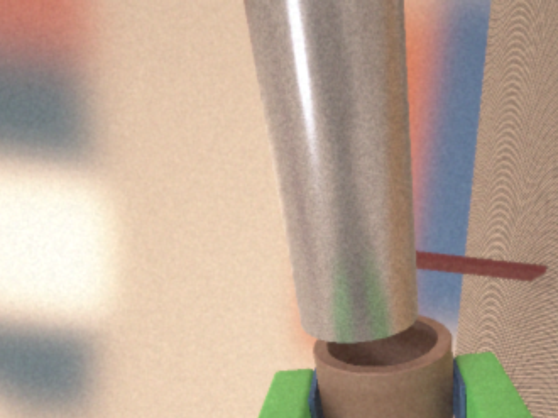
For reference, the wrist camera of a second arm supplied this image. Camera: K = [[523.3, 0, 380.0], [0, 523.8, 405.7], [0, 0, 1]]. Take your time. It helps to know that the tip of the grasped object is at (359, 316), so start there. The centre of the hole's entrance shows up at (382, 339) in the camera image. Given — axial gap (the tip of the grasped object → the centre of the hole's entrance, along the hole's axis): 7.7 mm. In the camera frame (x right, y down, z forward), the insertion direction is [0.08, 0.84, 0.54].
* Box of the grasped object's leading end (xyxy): [301, 294, 418, 342]
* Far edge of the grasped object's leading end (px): (358, 295)
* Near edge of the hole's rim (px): (385, 366)
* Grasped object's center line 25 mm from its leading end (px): (345, 189)
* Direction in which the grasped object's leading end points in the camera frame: [0.08, 0.84, 0.54]
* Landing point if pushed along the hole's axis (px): (363, 349)
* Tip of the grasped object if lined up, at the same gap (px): (379, 307)
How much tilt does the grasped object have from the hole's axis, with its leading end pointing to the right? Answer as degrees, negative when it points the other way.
0.0
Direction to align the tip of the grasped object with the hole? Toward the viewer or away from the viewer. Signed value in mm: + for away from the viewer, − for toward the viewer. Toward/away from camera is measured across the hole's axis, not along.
3.8
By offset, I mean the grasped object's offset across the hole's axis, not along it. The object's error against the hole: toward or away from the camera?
Toward
